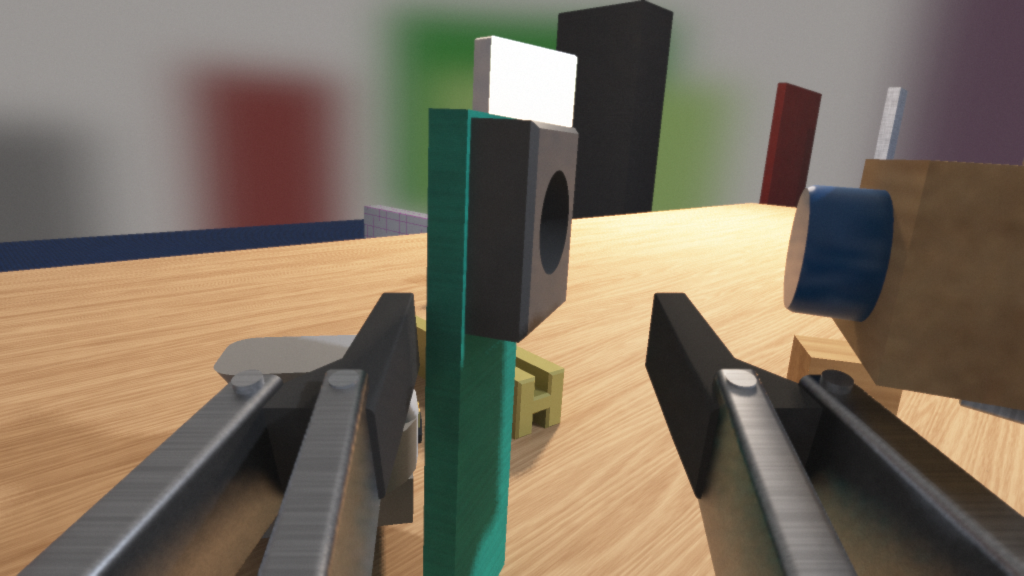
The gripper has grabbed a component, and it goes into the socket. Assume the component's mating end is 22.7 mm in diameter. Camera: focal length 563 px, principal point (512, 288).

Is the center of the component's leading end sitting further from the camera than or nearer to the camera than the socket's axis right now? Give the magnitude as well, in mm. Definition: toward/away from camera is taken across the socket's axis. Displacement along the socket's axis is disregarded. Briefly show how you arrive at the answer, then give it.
Tip at (795, 248), socket at (555, 223)
Gap along the axis ≈ 47.7 mm
Pushed straight in, it lands at (540, 223)
Its miss has a component of 14.8 px nearer to the camera
Scale that way ≈ 1.28 px/mm
Offset = 14.8 / 1.28 = 11.6 mm
=> Nearer, 11.6 mm
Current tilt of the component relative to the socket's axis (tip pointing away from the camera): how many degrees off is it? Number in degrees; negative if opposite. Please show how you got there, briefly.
If it were straight, the component would be seen about 97° from end-on
It's seen about 97° from end-on
Its tail end leans 97 - 97 = 0°
=> 0
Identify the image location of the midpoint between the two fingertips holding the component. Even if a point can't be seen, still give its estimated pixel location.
(1001, 270)
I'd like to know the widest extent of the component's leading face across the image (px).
122 px
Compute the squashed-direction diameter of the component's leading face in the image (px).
17 px
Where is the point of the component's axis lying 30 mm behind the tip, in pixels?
(999, 270)
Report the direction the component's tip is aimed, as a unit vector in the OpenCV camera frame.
[-0.94, -0.14, 0.32]
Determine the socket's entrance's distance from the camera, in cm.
12.8 cm
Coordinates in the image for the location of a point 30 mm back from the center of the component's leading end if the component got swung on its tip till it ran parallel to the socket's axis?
(1000, 268)
